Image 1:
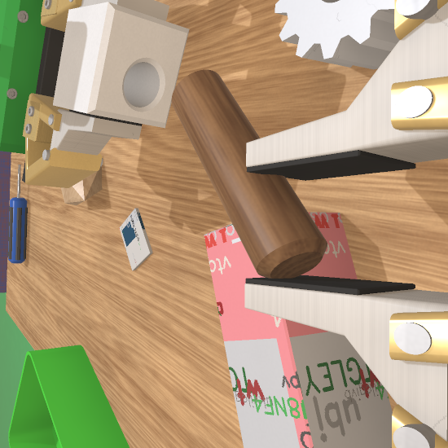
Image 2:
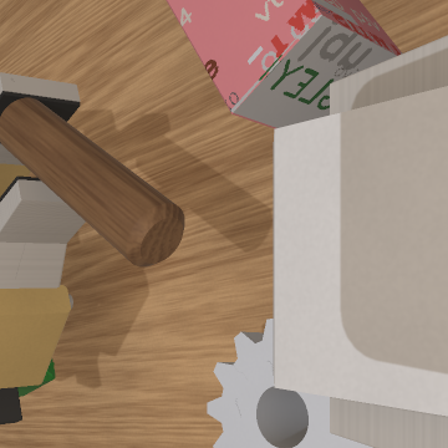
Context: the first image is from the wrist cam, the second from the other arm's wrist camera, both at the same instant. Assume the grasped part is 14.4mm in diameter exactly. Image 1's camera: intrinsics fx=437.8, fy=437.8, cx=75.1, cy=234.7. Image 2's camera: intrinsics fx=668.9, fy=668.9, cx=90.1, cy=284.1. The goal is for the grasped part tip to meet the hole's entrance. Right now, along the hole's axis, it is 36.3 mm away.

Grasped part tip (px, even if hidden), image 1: (194, 88)
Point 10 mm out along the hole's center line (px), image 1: (161, 87)
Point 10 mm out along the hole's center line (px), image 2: (299, 236)
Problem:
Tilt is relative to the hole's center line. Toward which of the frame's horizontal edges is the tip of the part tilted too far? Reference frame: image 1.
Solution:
Toward the top edge
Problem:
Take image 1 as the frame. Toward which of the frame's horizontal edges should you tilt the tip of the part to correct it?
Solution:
Toward the bottom edge
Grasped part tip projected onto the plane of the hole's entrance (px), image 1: (125, 81)
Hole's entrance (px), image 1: (144, 85)
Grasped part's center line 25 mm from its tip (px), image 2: (93, 183)
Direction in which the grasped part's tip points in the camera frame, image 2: [0.53, 0.54, -0.65]
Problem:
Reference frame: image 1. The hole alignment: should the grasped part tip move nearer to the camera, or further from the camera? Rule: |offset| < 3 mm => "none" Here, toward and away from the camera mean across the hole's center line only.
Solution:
Further
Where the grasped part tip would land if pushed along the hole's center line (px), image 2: (317, 227)
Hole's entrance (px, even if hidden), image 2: (351, 232)
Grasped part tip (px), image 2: (162, 241)
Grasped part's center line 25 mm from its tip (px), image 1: (228, 149)
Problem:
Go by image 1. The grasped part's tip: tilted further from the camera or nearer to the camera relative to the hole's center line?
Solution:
Further
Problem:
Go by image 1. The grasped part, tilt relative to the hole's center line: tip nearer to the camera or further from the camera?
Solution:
Further
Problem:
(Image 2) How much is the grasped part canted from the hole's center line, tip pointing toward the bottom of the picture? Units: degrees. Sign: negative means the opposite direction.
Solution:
33
